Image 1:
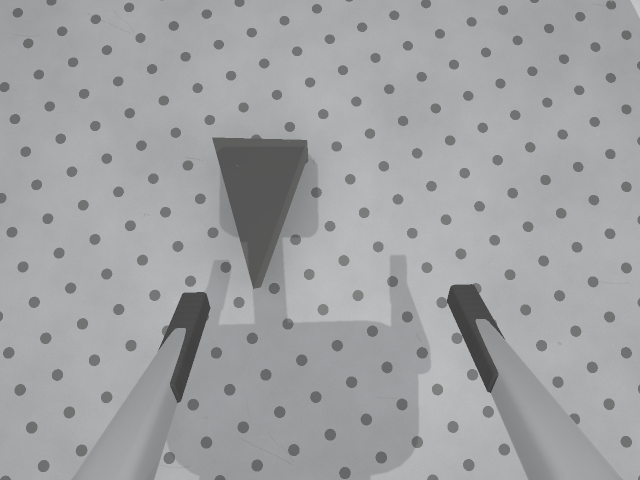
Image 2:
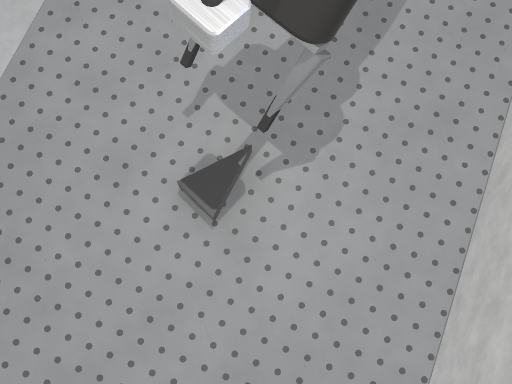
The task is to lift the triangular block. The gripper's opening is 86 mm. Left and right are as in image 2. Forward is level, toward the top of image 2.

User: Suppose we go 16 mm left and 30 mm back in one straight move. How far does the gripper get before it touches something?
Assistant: All the way
